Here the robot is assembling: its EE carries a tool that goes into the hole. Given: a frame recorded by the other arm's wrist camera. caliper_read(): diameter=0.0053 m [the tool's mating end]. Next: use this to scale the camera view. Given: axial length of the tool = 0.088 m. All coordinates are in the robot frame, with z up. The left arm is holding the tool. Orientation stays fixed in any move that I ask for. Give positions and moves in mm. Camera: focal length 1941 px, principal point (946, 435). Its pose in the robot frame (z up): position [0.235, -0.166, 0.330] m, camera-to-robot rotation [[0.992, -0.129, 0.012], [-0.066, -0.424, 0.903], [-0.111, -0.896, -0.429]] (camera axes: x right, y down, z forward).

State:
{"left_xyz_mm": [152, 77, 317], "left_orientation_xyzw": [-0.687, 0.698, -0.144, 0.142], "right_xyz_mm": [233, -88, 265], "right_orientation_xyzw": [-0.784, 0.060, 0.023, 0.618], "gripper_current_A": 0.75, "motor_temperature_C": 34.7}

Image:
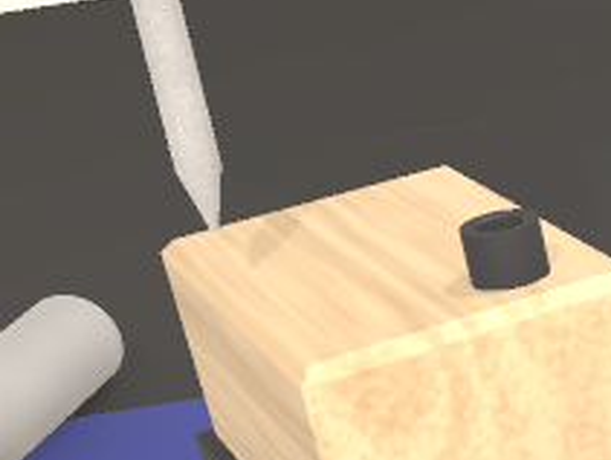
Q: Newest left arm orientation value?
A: [-0.687, 0.698, -0.144, 0.142]

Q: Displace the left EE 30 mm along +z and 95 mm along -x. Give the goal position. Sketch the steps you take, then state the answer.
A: Now at [152, 77, 317]
Move by [-95, 0, 30]
x: 152 - 95 = 57
y: 77 + 0 = 77
z: 317 + 30 = 347
Final answer: [57, 77, 347]

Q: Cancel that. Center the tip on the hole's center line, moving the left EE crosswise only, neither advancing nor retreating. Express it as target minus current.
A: [36, -8, 0]
